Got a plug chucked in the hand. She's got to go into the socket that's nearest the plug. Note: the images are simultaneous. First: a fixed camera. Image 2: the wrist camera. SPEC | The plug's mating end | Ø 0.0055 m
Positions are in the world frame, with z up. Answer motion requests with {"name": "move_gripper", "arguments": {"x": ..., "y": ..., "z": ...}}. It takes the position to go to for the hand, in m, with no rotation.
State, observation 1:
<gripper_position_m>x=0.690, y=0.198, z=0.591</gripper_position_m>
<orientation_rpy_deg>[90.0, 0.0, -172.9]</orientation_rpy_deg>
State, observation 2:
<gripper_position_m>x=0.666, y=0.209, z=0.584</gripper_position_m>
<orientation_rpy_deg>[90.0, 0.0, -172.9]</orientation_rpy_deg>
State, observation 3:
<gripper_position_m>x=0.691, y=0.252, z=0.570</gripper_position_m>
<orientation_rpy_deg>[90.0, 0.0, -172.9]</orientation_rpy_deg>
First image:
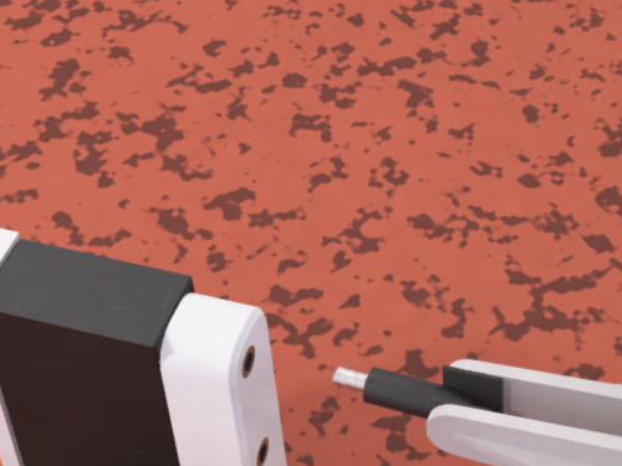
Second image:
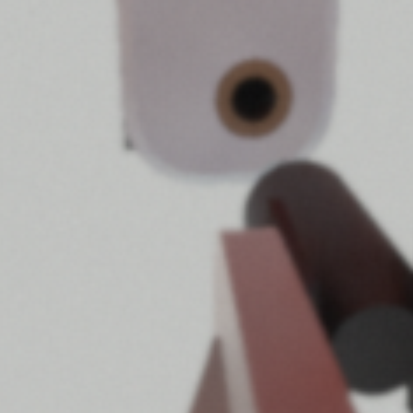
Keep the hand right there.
{"name": "move_gripper", "arguments": {"x": 0.691, "y": 0.252, "z": 0.570}}
